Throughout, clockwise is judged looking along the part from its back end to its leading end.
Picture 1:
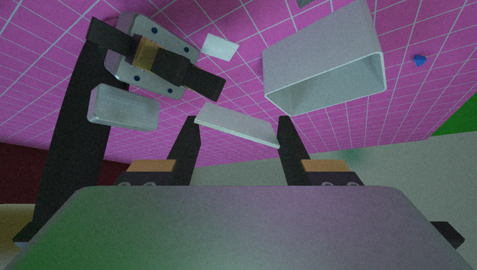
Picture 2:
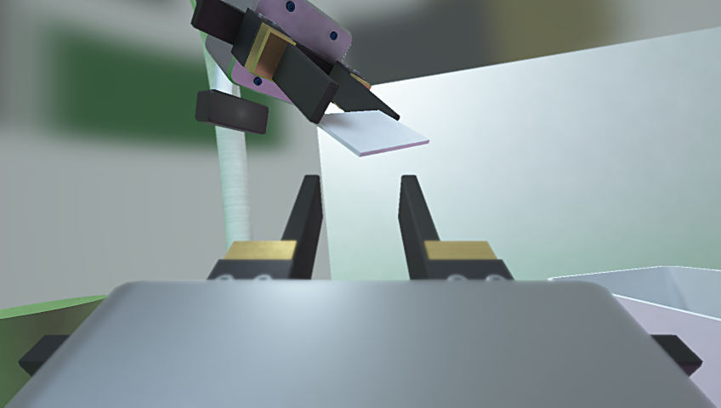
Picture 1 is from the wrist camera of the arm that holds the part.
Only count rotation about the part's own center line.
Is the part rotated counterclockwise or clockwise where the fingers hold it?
Clockwise
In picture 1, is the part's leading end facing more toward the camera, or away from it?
Away
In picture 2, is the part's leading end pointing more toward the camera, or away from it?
Toward
